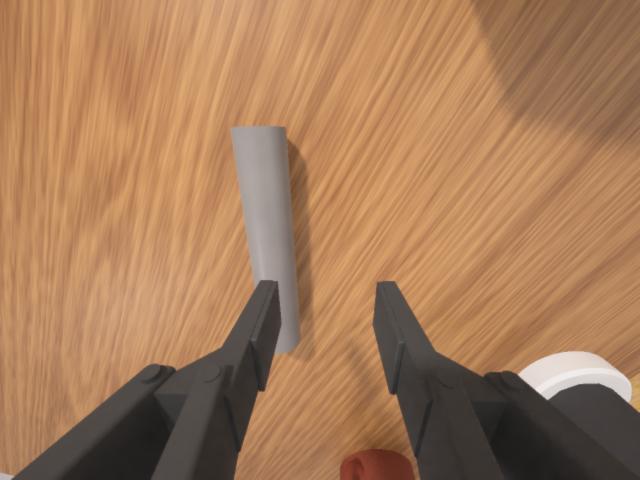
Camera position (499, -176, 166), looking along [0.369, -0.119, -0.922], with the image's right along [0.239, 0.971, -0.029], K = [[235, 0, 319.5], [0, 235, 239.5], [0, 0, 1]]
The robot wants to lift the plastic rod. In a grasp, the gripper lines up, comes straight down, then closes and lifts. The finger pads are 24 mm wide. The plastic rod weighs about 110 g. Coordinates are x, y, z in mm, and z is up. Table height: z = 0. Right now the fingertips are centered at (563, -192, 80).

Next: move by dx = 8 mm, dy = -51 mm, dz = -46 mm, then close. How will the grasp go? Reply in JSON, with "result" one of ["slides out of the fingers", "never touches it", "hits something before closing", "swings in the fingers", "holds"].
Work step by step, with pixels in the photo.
Open fingertips: (223, 282) and (286, 282)
Their height above the table: 35 mm
Way in: clear.
Between the pads: nothing. They close 3 mm short of it.
Answer: {"result": "never touches it"}

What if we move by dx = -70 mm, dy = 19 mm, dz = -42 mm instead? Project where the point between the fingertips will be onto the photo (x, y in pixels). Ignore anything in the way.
(331, 128)

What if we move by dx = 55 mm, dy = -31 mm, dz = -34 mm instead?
(300, 344)

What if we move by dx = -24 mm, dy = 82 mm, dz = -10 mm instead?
(510, 204)
